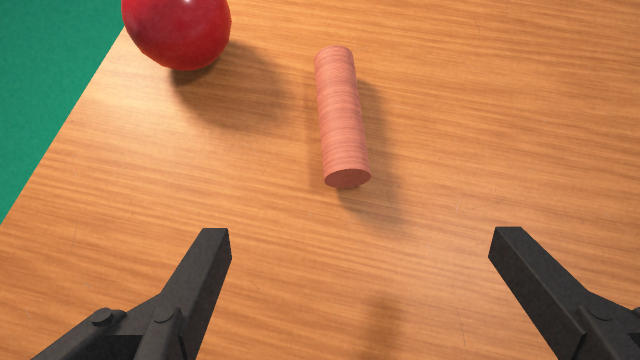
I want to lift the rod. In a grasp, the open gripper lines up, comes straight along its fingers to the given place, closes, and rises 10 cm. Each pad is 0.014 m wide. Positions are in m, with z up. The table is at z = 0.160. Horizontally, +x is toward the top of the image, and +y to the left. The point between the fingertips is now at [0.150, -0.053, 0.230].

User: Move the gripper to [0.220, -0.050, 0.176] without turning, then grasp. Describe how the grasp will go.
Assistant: It's held firmly, and lifts cleanly.

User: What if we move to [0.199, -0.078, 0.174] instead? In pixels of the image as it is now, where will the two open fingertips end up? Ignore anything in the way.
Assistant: [306, 185] and [473, 184]

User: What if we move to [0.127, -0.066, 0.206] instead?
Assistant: [270, 318] and [507, 317]

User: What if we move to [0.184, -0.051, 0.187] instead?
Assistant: [253, 200] and [436, 199]

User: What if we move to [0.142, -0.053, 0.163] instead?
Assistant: [258, 290] and [438, 289]
